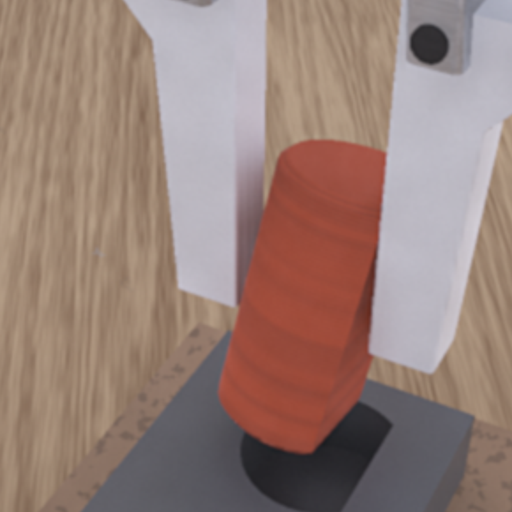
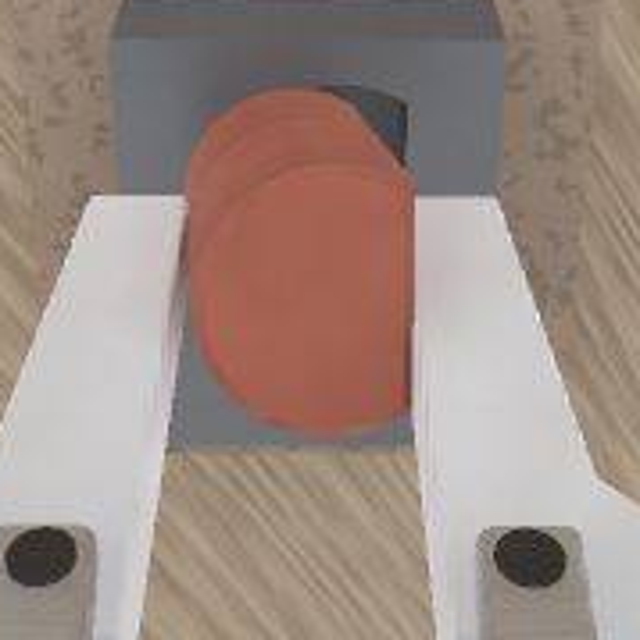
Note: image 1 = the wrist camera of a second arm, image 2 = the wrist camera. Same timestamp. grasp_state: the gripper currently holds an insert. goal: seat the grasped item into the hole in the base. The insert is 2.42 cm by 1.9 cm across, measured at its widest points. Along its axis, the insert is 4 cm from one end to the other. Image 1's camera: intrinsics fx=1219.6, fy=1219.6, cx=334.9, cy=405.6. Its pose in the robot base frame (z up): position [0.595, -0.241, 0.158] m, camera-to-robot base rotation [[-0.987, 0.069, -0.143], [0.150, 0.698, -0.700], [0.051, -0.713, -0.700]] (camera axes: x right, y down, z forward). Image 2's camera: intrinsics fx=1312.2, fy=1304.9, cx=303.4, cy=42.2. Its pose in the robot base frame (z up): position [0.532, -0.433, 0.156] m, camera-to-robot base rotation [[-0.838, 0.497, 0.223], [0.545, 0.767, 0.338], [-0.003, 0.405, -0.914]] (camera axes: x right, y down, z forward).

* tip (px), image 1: (294, 412)
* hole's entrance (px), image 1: (323, 451)
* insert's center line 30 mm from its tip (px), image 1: (346, 236)
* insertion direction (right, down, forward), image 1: [-0.05, 0.71, 0.70]
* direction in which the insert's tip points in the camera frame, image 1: [-0.26, 0.82, 0.51]
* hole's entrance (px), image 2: (341, 182)
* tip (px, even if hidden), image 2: (291, 191)
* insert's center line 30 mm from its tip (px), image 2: (322, 270)
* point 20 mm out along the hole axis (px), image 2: (345, 279)
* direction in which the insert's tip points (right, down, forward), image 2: [-0.10, -0.13, 0.99]
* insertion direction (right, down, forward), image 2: [0.00, -0.41, 0.91]
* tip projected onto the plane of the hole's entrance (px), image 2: (291, 171)
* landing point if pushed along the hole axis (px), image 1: (293, 433)
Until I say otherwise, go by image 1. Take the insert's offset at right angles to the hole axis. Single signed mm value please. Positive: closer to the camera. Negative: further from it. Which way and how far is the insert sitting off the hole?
-3.6
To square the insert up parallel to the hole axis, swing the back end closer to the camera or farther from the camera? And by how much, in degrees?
closer, 13°
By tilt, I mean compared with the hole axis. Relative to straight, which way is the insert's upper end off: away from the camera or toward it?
Its upper end is off away from the camera.
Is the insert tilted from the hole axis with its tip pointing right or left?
left
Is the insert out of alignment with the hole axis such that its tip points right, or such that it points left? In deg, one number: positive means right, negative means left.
-12
